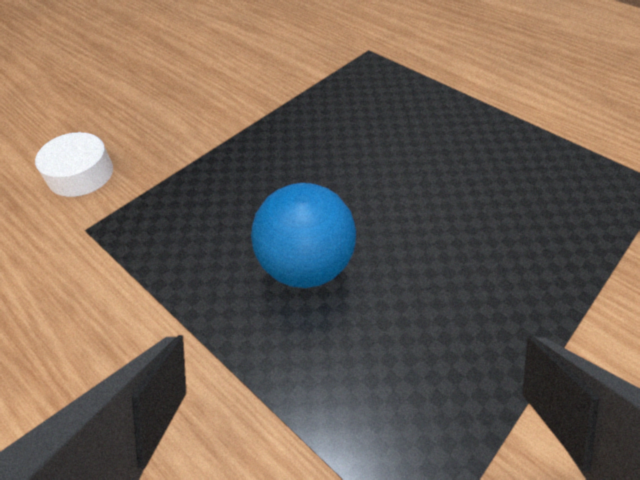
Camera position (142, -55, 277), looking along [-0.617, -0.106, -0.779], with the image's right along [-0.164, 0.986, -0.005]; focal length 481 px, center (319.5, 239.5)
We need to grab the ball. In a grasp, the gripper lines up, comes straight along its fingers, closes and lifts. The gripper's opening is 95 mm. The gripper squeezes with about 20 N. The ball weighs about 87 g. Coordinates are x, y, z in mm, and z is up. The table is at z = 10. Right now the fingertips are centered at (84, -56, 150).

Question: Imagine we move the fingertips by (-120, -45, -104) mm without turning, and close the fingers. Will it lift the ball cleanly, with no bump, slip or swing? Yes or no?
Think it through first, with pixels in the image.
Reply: Open fingertips: (217, 243) and (372, 243)
Their height above the table: 36 mm
Way in: clear.
The fingers overlap it by 24 mm from their tips.
Width at the pads: 61 mm
Once gripped, the pads press on it about 20° from head-on.
Weight: about 87 g
Center of mass: (303, 235)
The pads can hold that.
Answer: Yes
